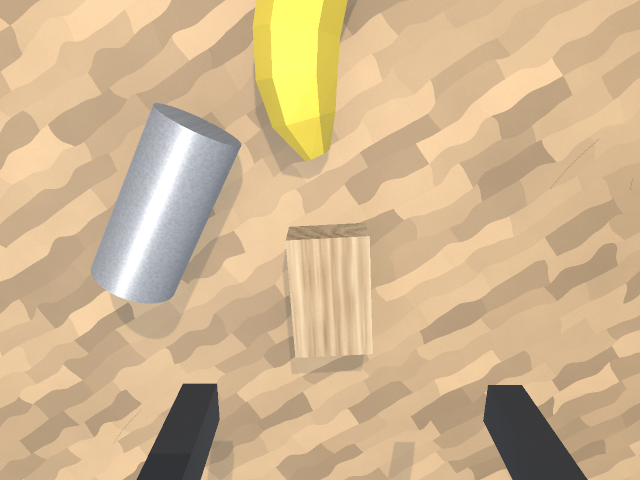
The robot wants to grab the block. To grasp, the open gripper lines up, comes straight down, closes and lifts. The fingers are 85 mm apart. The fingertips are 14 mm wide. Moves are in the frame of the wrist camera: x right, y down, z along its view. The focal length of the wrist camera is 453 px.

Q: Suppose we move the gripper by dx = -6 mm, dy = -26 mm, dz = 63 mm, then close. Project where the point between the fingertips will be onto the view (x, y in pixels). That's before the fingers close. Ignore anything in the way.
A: (329, 295)

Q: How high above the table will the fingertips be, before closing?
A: 23 mm

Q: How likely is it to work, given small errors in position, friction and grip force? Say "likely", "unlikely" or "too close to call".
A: too close to call

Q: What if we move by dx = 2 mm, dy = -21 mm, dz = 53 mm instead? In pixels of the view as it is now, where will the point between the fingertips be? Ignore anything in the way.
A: (347, 309)

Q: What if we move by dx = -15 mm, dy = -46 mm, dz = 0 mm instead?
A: (305, 257)
